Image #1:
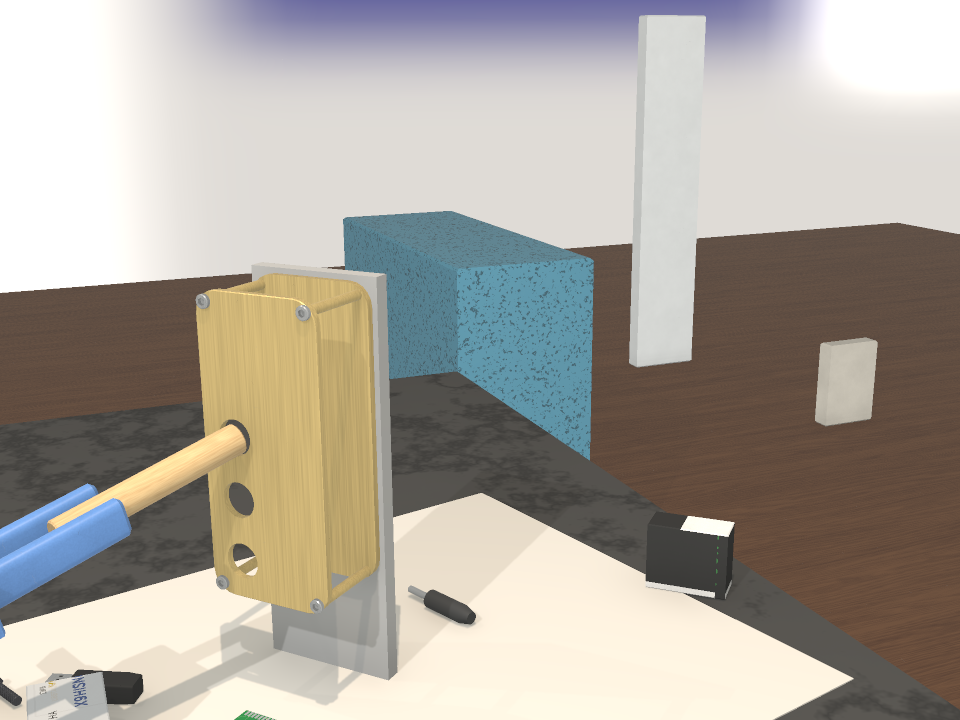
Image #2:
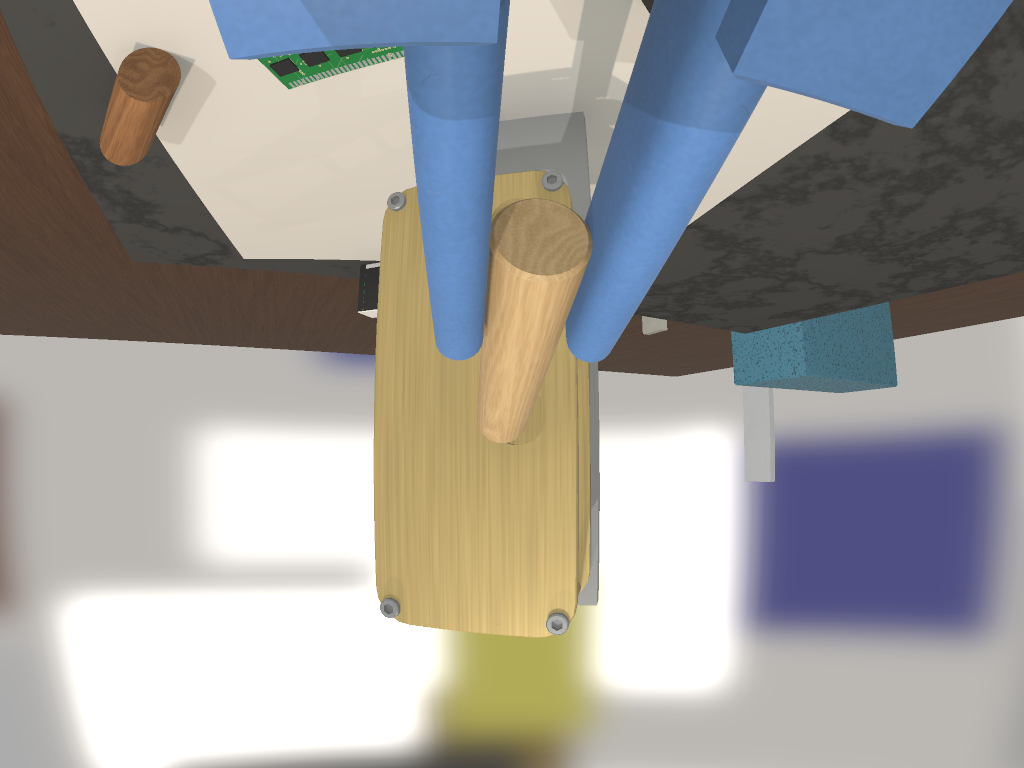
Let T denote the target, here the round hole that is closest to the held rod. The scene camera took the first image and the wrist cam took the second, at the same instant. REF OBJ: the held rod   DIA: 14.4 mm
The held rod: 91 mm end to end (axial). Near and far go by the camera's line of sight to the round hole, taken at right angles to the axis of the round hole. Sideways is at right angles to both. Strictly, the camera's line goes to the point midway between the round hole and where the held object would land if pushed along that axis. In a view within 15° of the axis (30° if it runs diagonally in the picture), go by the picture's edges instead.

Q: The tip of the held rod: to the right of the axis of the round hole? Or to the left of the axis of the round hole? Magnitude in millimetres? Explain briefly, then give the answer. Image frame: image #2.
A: Tip at (501, 419), round hole at (517, 415)
Gap along the axis ≈ 2.6 mm
Pushed straight in, it lands at (503, 420)
Its miss has a component of 13.2 px left
Scale that way ≈ 3.27 px/mm
Offset = 13.2 / 3.27 = 4.0 mm
Final answer: 4.0 mm left

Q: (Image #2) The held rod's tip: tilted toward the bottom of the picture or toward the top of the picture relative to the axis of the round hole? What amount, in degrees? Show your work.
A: Tip at (501, 419)
50 mm back along its center line: (516, 352)
If it were straight, that would be at (439, 409)
The difference has a component of 56.7 px toward the top of the picture
At about 4.89 px/mm, that's 56.7 / 4.89 = 11.6 mm
Its rear end leans asin(11.6 / 50) = 13° that way, so its tip points toward the bottom of the picture
Final answer: 13° down

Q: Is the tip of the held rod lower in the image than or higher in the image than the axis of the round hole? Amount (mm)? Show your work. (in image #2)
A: Tip at (501, 419), round hole at (517, 415)
Gap along the axis ≈ 2.6 mm
Pushed straight in, it lands at (503, 420)
Its miss has a component of 4.6 px toward the bottom of the picture
Scale that way ≈ 3.36 px/mm
Offset = 4.6 / 3.36 = 1.4 mm
Final answer: 1.4 mm lower
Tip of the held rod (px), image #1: (237, 437)
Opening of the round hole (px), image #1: (234, 437)
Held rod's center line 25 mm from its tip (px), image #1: (191, 463)
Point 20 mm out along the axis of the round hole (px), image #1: (205, 451)
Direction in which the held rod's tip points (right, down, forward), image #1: [0.69, -0.40, 0.60]
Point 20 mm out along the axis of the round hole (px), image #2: (499, 411)
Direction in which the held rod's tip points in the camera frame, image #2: [-0.08, 0.34, 0.94]
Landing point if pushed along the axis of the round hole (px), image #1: (241, 436)
